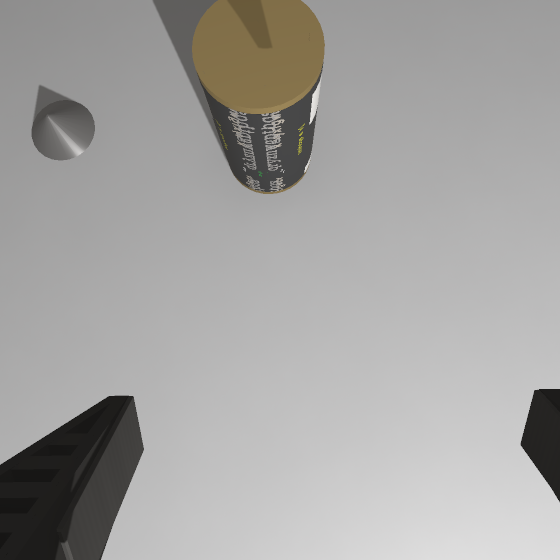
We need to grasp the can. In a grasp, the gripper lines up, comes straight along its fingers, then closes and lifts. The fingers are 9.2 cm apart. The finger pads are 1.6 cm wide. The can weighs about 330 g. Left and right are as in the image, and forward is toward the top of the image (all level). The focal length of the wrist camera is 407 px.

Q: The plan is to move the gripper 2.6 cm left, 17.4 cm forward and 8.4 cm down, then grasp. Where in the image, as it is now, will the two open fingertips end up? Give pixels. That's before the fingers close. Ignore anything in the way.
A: (162, 25) and (347, 20)

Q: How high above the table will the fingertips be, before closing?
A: 12.3 cm

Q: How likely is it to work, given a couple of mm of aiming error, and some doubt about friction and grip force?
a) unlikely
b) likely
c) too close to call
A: b

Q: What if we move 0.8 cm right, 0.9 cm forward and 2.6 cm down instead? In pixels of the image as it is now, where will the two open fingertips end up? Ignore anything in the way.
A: (197, 375) and (502, 370)

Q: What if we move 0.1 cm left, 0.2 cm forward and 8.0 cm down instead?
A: (202, 377) and (415, 373)

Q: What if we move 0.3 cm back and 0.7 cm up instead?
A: (127, 442) and (545, 437)

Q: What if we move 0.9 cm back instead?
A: (137, 463) and (529, 458)

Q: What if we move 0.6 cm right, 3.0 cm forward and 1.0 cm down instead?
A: (178, 303) and (516, 296)

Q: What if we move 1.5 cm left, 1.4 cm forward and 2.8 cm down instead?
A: (127, 355) and (423, 350)
